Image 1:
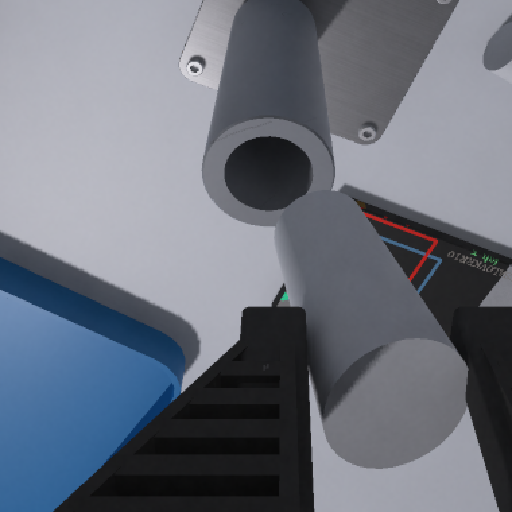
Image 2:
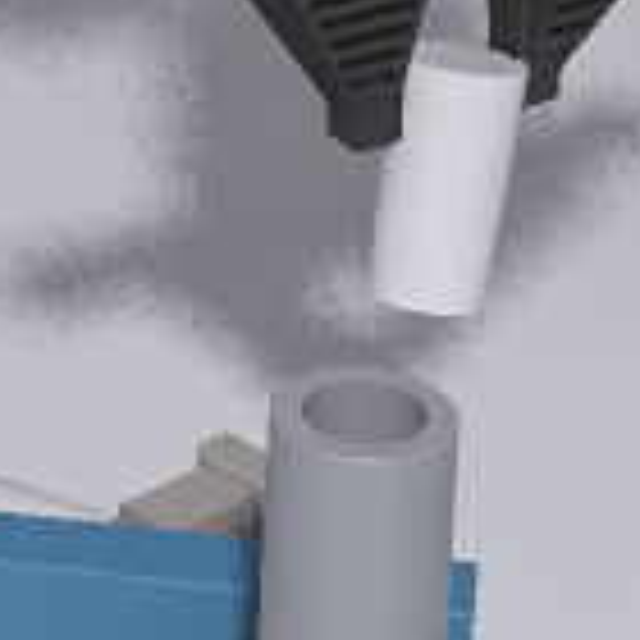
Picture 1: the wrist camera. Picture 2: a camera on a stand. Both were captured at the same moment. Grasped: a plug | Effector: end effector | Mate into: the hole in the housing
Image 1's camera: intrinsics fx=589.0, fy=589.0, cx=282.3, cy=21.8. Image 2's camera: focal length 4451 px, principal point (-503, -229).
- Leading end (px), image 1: (320, 232)
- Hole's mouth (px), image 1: (268, 174)
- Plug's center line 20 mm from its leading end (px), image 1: (358, 316)
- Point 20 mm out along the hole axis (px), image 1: (265, 248)
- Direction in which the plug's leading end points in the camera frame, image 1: [-0.21, -0.24, 0.95]
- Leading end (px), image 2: (425, 296)
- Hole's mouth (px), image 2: (364, 412)
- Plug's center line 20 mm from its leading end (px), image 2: (446, 158)
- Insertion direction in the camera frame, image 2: [0.03, 0.92, 0.38]
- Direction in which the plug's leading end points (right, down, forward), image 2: [-0.11, 0.98, 0.19]
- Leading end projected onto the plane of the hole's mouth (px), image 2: (419, 396)
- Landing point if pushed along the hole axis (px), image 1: (315, 175)

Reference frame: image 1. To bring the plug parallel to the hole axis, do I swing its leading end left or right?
Right

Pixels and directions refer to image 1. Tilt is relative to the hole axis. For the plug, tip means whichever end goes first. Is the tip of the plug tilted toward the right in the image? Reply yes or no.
no

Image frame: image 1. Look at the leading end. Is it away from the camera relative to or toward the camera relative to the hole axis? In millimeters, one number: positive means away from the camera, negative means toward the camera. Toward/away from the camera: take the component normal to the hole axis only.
0.5

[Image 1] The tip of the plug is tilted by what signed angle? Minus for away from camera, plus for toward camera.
-7°

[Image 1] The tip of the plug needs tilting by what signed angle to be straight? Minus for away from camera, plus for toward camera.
+7°

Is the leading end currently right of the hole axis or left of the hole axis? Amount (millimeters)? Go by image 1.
9.1 mm right

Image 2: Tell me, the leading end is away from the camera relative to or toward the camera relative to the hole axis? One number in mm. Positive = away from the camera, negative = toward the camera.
5.4

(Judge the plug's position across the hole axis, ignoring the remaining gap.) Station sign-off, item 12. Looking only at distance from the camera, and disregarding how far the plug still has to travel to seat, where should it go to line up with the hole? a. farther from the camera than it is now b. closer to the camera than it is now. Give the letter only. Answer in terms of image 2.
b
